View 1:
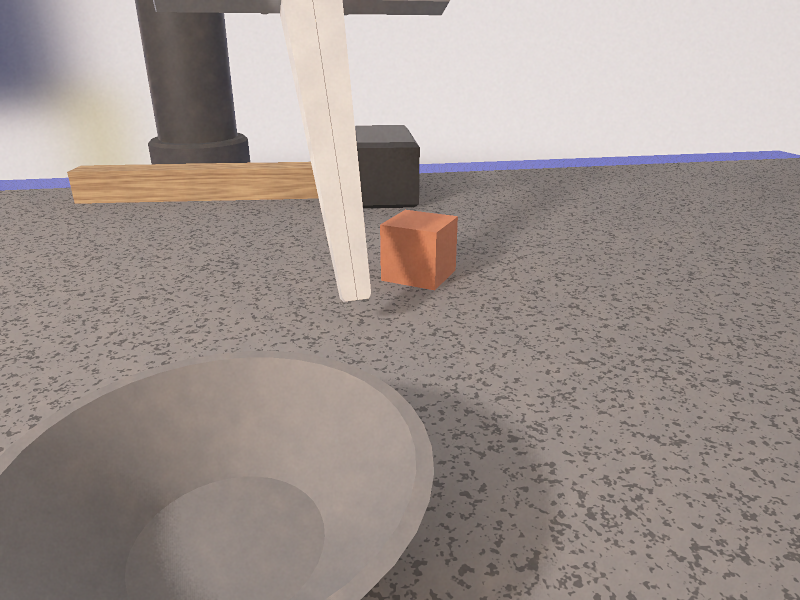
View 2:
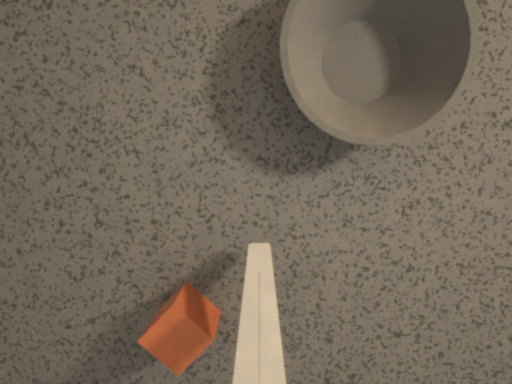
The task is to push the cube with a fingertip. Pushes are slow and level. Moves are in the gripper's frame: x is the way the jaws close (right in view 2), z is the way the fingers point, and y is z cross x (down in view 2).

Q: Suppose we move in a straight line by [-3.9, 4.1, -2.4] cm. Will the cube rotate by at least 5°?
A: Yes

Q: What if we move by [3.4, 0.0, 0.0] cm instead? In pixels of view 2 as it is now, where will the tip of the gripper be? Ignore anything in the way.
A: [323, 245]
